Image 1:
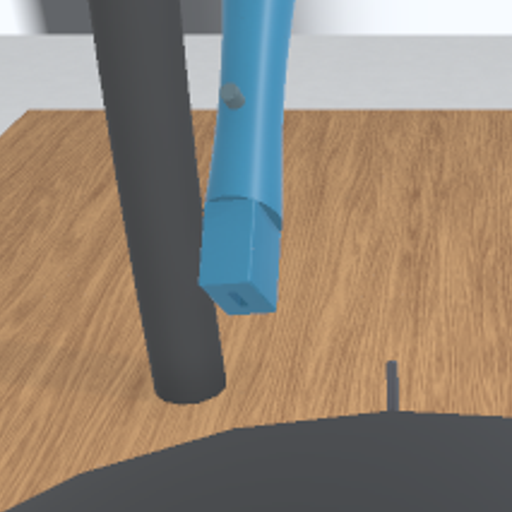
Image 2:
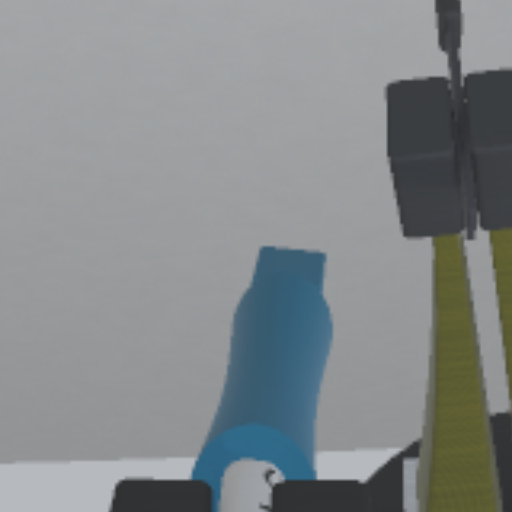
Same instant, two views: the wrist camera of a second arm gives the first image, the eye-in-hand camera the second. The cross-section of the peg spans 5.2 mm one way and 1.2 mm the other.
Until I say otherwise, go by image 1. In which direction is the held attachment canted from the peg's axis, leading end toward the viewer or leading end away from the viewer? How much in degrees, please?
21° toward
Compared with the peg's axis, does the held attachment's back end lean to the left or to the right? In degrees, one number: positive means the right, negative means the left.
3
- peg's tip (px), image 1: (392,360)
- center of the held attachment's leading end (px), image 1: (238,299)
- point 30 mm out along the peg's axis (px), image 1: (391,167)
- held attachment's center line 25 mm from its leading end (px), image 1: (247,157)
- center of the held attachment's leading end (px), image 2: (288,294)
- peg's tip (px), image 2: (471,226)
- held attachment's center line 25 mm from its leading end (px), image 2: (275,367)
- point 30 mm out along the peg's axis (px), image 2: (488,385)
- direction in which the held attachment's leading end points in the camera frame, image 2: [0.03, -0.28, 0.96]
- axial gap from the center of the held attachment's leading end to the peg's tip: 9.5 mm
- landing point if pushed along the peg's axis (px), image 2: (290,247)
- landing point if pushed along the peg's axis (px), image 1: (239,360)
